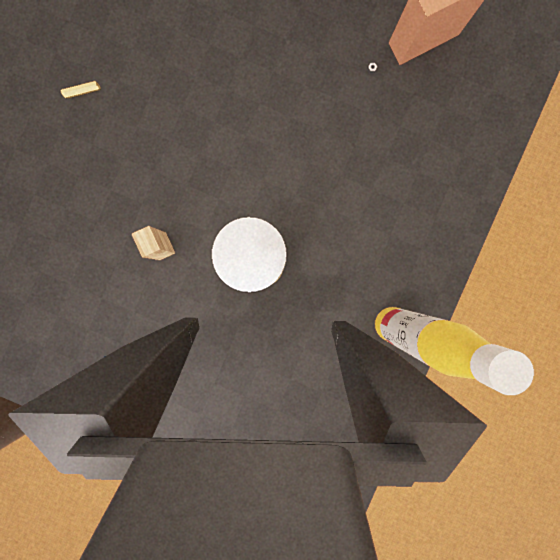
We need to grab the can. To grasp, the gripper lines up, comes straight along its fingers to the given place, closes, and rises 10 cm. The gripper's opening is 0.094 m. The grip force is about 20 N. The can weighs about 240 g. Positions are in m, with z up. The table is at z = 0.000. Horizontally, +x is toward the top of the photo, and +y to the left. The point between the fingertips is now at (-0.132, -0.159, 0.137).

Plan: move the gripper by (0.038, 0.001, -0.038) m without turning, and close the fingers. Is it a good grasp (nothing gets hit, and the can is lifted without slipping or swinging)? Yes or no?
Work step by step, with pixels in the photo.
Open fingertips: (214, 270) and (319, 273)
Their height above the table: 0.099 m
Way in: clear.
The fingers overlap it by 0.038 m from their tips.
Width at the pads: 0.048 m
Once gripped, the pads press on it about 20° from head-on.
Weight: about 240 g
Center of mass: (258, 262)
The pads can hold that.
Answer: Yes
